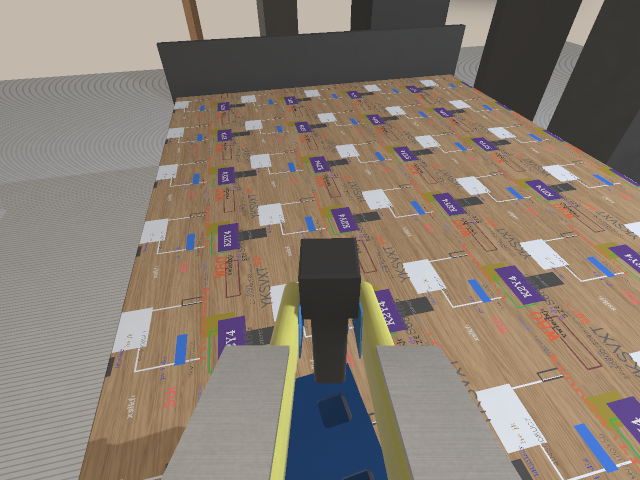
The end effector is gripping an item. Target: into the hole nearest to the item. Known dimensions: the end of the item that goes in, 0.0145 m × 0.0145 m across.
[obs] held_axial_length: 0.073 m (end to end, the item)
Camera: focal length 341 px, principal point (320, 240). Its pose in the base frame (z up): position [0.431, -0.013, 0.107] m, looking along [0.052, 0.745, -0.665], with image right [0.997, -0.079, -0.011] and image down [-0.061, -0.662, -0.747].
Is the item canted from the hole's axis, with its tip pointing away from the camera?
no

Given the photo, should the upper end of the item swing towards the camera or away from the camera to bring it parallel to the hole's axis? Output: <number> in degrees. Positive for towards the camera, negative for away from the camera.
2

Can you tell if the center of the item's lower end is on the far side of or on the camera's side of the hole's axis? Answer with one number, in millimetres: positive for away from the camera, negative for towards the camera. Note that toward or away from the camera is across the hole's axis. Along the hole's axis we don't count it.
7.3

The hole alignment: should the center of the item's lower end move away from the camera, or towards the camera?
towards

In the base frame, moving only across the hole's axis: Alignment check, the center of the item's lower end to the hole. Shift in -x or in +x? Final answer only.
+x

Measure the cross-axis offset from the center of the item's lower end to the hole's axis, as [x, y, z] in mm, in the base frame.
[1.9, -7.6, 0.0]

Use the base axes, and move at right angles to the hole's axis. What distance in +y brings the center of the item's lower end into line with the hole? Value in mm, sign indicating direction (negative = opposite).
-7.6

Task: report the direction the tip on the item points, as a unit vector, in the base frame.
[0.01, -0.04, -1.00]

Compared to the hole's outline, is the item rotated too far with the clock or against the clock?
with

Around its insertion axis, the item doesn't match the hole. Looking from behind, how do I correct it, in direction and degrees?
Counter-clockwise by 17°

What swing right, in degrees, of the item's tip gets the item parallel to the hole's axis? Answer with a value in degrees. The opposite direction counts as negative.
-1

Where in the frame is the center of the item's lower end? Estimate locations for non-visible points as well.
(329, 369)

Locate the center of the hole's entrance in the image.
(334, 409)

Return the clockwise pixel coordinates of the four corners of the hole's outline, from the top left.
(316, 399), (343, 391), (353, 419), (324, 429)

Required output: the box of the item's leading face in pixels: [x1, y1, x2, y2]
[315, 356, 344, 383]

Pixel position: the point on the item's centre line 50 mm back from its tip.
(329, 300)

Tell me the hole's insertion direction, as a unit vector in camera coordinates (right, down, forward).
[0.01, 0.75, 0.66]

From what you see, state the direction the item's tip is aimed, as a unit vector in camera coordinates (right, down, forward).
[0.02, 0.77, 0.63]

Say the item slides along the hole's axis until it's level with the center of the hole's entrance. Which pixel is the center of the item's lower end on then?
(329, 395)

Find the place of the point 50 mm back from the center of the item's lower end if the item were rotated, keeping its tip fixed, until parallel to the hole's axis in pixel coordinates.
(330, 304)

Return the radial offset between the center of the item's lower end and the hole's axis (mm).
7.8 mm
